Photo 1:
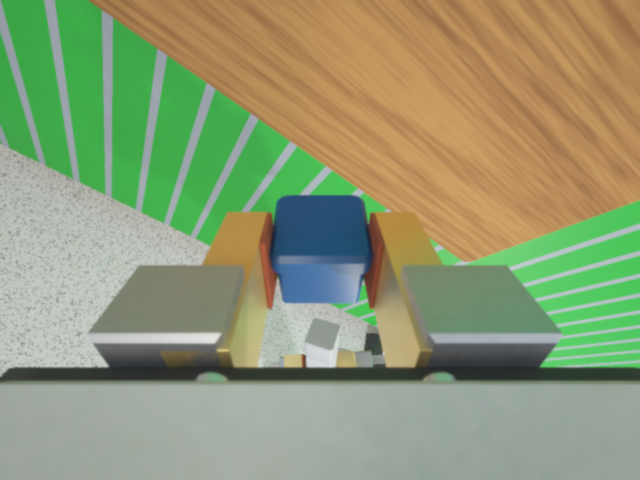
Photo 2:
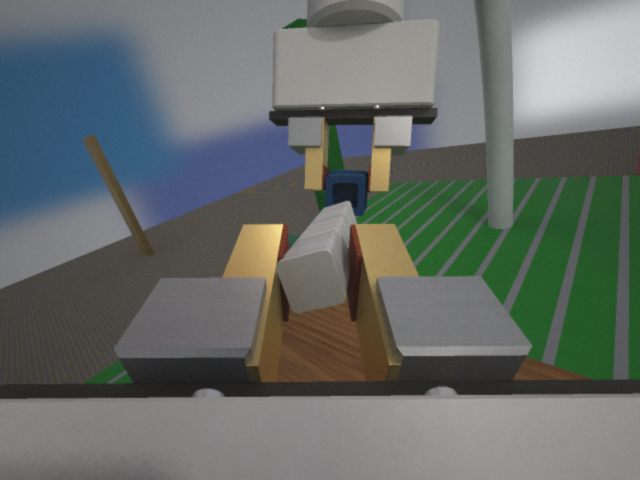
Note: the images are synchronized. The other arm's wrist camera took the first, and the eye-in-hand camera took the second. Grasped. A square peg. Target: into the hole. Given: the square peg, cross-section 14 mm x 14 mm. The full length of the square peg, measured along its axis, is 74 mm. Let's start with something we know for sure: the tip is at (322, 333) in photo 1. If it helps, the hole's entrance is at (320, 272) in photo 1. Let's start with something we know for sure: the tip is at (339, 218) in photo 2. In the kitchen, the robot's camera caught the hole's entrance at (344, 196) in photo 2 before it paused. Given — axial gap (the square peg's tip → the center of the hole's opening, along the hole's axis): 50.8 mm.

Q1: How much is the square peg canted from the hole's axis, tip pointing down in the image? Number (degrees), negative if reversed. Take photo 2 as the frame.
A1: 2

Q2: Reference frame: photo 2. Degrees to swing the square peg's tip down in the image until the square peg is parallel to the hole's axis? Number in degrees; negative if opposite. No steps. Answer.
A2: -2

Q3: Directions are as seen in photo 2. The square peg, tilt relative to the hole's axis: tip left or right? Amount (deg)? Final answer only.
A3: 0°

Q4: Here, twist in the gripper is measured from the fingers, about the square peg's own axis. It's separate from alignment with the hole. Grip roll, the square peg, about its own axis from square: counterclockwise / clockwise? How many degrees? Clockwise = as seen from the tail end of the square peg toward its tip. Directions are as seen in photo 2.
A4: Counterclockwise, 18°

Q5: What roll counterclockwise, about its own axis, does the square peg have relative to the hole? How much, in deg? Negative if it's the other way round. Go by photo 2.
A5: 19

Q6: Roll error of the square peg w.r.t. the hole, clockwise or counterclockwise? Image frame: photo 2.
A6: Counterclockwise
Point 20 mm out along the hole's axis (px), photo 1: (319, 302)
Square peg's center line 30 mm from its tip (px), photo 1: (321, 360)
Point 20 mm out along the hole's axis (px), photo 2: (342, 202)
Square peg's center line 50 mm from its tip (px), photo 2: (324, 251)
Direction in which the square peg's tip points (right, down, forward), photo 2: [0.17, -0.27, 0.95]
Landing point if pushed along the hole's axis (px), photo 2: (347, 198)
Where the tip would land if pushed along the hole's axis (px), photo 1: (325, 269)
